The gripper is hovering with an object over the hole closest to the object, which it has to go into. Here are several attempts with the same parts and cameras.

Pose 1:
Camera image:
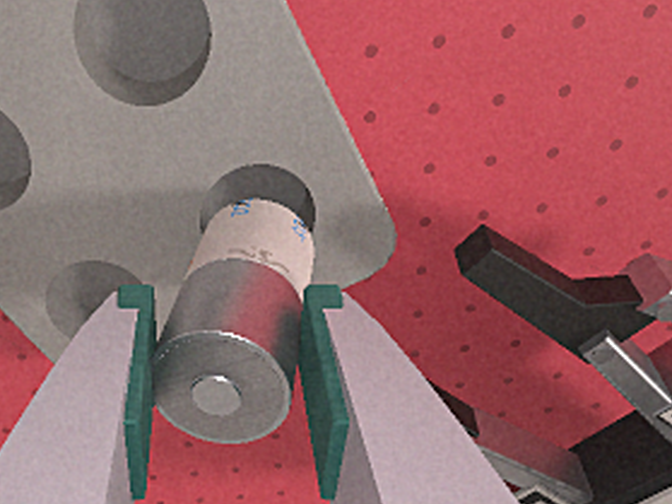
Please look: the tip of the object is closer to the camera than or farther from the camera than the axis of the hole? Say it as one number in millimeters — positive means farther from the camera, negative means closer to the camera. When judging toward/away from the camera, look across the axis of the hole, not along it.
+4
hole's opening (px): [257, 219]
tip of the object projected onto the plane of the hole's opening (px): [255, 234]

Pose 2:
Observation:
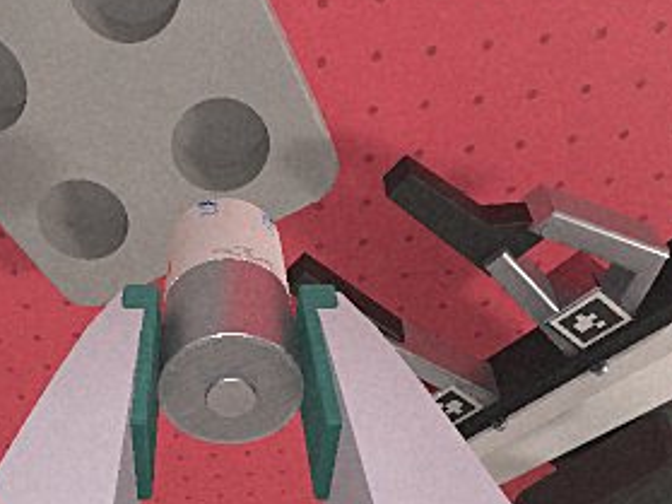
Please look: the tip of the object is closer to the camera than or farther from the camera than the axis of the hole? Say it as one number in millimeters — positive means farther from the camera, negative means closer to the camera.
+5
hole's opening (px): [220, 147]
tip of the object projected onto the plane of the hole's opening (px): [220, 162]

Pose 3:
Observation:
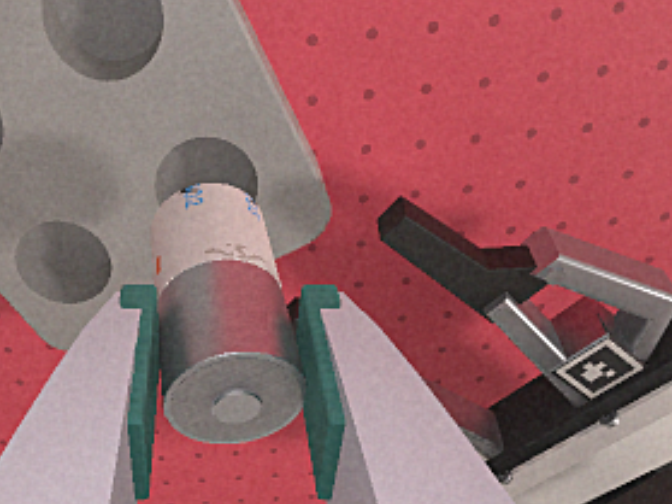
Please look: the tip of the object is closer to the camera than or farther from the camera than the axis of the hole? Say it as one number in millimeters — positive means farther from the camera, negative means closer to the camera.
-3
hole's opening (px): [206, 187]
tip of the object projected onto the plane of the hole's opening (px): [206, 176]

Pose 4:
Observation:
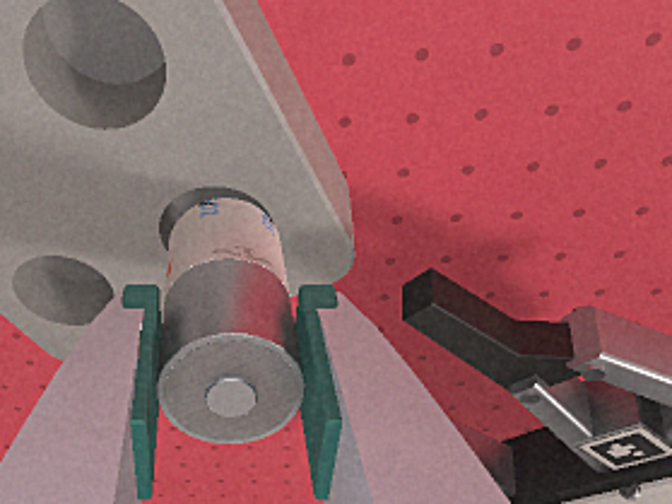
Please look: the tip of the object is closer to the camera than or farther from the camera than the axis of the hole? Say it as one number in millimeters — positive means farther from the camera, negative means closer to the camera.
-1
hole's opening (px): [216, 233]
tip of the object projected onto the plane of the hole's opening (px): [225, 231]

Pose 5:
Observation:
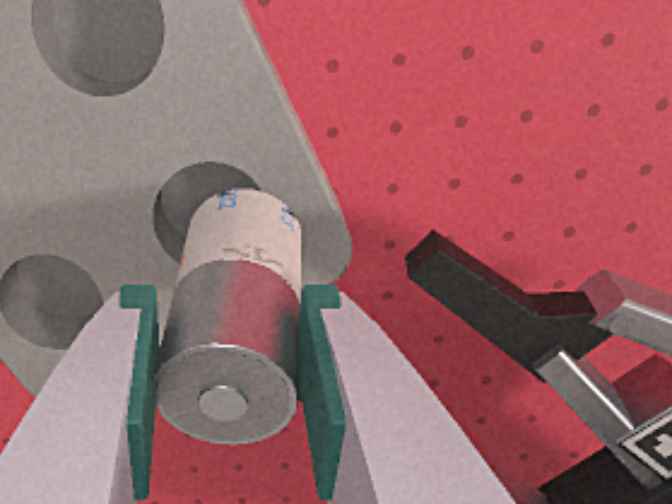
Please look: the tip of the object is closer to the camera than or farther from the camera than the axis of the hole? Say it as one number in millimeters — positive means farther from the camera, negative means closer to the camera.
+2
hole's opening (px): [210, 220]
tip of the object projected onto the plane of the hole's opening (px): [244, 229]

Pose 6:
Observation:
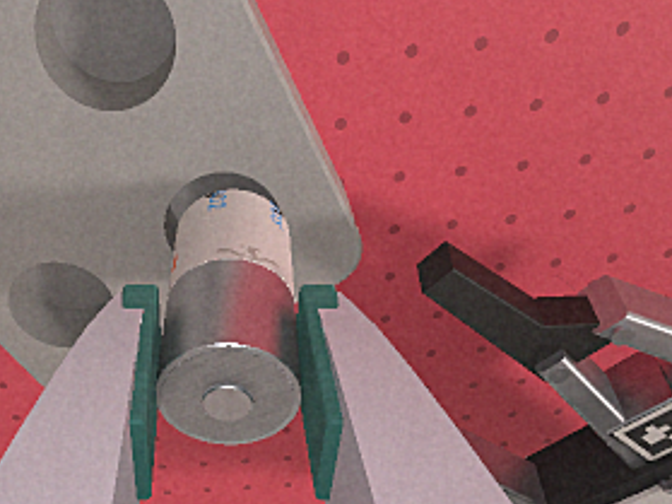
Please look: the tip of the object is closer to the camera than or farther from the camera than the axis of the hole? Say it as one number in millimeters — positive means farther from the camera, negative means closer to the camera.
+1
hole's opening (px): [222, 226]
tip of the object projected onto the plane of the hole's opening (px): [232, 229]

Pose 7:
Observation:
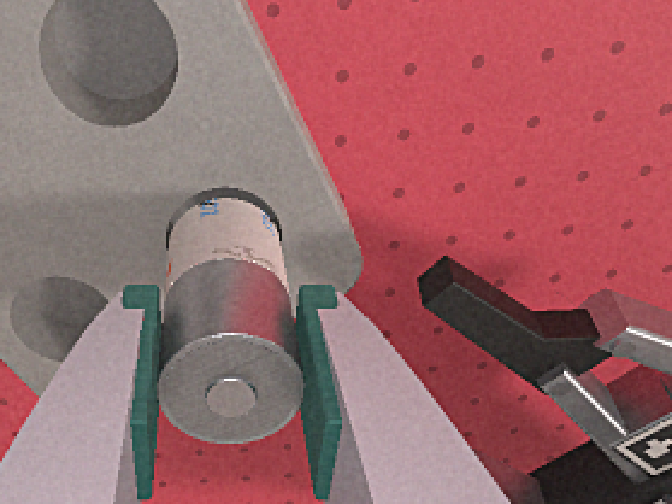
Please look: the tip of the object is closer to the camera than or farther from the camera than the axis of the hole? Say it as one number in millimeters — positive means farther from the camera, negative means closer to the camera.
0
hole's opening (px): [223, 241]
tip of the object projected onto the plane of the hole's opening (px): [223, 241]

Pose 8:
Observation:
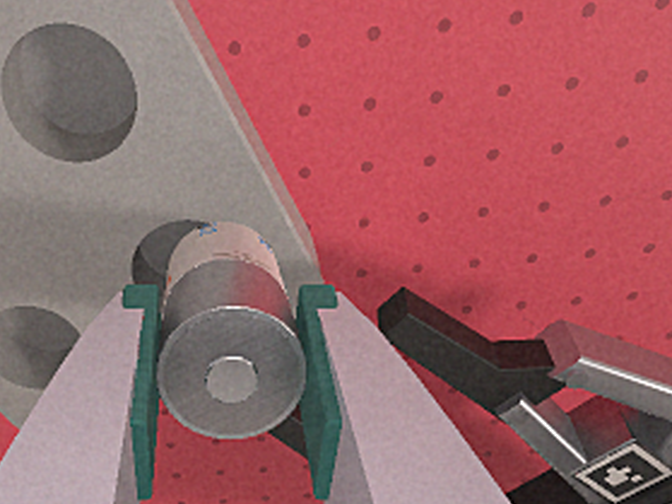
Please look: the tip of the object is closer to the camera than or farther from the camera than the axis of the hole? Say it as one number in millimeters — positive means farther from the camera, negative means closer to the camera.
-1
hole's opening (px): [188, 272]
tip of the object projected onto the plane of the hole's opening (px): [222, 269]
